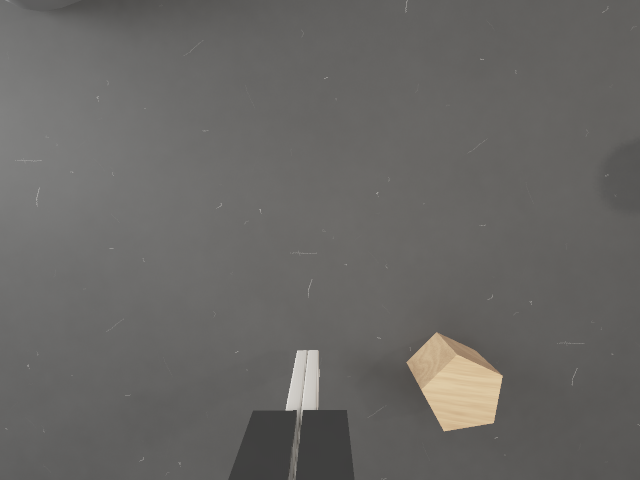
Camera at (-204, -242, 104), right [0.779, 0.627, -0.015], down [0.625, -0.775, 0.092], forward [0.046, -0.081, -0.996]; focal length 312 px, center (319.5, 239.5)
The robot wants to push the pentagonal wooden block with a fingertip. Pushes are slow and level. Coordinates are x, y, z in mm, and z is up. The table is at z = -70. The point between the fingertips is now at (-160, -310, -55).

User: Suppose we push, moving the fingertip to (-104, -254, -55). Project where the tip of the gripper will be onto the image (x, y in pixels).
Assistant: (457, 346)

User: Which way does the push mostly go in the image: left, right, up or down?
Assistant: right

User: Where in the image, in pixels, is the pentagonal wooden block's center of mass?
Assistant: (452, 379)

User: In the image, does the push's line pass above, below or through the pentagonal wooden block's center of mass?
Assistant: Above it

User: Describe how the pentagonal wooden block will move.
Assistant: It slides, and turns clockwise by about 30° (seen from above).
